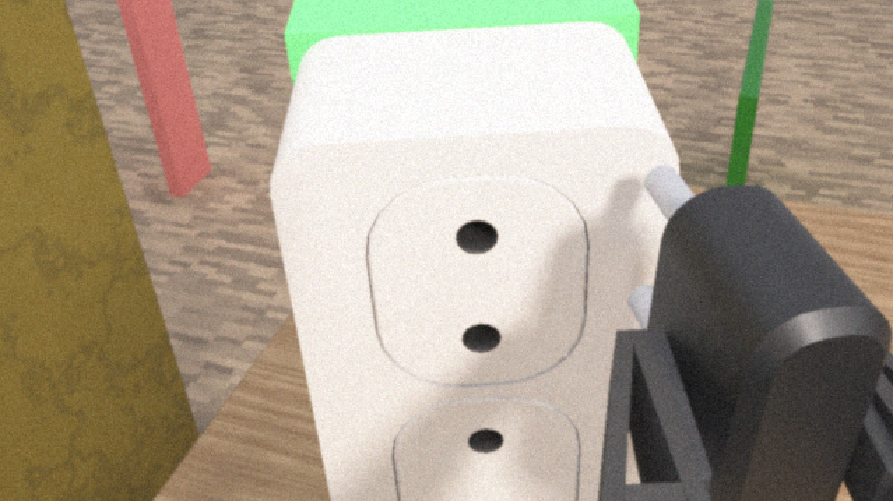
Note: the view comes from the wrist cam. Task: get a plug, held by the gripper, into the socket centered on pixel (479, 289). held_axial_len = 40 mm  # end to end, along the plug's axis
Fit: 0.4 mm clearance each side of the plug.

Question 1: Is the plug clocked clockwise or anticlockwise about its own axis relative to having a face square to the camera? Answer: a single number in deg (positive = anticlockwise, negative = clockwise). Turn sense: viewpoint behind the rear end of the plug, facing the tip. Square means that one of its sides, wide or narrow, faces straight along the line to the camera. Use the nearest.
-32

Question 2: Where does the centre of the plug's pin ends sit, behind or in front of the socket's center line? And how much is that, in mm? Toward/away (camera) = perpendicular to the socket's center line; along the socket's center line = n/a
8.2 mm in front

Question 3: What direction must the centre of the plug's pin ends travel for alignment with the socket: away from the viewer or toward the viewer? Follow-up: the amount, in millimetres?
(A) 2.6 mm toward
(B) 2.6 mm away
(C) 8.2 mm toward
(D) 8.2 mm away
D

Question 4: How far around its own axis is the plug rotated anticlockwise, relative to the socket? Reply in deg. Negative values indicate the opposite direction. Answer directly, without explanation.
-3

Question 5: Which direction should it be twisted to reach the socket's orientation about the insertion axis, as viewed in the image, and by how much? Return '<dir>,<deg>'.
counterclockwise,3

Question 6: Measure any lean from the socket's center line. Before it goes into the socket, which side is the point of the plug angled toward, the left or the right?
It's angled toward the left.

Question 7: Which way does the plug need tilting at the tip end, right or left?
Right

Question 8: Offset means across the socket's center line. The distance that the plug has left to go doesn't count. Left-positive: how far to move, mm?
24.5 mm

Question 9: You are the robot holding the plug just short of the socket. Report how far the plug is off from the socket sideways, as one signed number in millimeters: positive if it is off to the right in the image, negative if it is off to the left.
+24.5 mm

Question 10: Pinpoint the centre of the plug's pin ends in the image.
(650, 239)

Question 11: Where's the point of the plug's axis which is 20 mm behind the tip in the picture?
(712, 338)

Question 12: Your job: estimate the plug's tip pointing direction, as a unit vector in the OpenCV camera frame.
[-0.19, -0.55, 0.82]

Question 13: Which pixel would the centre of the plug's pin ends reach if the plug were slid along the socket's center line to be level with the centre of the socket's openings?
(640, 211)
